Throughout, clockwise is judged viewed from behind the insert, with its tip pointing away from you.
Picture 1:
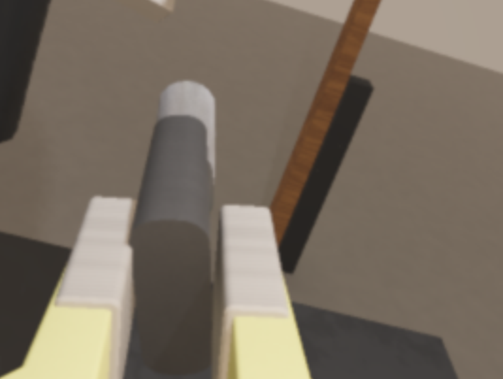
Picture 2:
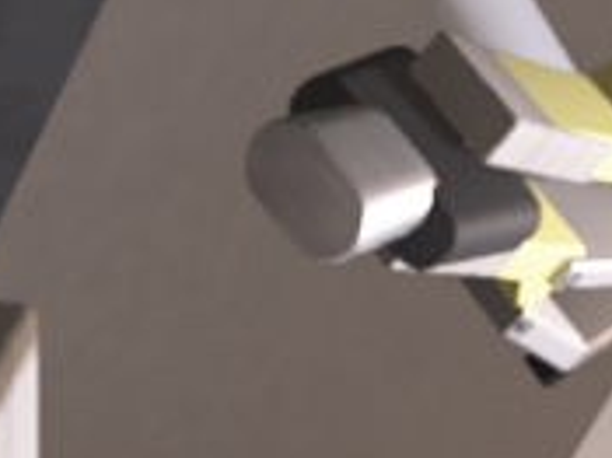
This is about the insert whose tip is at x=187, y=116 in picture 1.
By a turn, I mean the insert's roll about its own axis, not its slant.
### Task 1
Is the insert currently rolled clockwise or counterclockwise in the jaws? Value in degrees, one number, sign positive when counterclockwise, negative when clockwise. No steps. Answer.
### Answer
6
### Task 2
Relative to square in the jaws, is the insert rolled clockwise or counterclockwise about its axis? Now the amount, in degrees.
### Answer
6 deg counterclockwise
